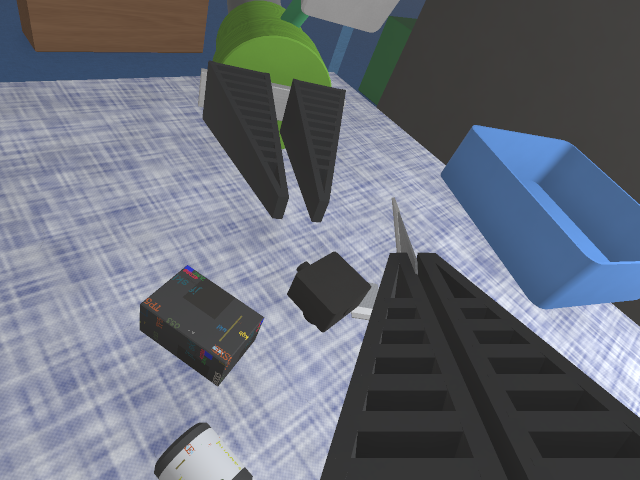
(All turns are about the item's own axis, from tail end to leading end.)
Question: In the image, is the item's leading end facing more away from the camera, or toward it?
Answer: away
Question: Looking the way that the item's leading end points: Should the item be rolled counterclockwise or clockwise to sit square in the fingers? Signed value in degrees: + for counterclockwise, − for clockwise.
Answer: -10
